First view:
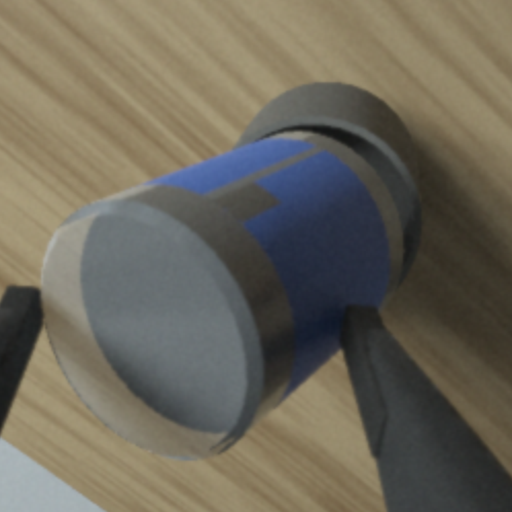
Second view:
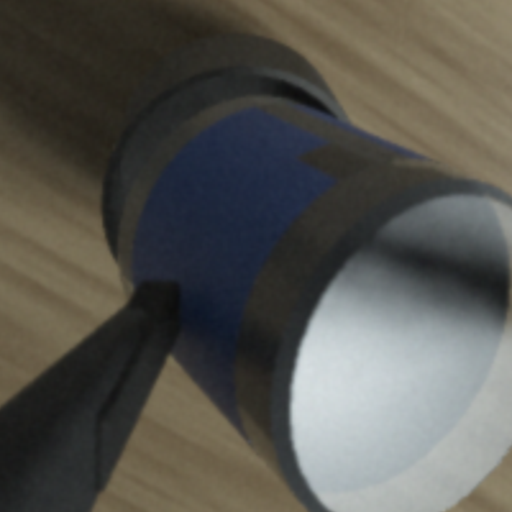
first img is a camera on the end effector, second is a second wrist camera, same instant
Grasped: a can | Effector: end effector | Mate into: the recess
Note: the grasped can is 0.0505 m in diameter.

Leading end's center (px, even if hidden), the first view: [307, 239]
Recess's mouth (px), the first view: [310, 229]
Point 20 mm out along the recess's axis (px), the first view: [302, 259]
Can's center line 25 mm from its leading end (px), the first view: [253, 272]
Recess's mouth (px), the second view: [239, 196]
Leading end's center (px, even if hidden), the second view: [241, 220]
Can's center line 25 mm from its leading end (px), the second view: [301, 262]
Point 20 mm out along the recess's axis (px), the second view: [244, 230]
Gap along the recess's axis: 10.4 mm
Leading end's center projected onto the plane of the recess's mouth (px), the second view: [239, 202]
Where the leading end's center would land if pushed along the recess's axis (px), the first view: [311, 224]
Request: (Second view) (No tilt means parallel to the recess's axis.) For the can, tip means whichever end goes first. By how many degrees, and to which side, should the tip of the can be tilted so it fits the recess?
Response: 22° to the right
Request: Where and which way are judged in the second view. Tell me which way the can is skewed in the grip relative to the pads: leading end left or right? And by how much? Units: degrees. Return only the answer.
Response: Left, 34°
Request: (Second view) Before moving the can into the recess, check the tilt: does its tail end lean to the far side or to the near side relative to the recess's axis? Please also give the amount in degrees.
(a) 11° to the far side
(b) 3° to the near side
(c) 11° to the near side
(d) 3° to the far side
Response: d
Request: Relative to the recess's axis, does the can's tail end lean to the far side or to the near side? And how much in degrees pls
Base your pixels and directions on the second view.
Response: Far side, 3°
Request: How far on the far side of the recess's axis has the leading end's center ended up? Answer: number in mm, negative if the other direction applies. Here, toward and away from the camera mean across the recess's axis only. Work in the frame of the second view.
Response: 1.3
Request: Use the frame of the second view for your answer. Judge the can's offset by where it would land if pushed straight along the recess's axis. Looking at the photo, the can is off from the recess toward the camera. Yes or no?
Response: No
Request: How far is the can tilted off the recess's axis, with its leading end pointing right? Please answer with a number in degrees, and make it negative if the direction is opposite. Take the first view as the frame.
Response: 22
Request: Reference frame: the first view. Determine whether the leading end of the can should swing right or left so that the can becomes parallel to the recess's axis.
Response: Left
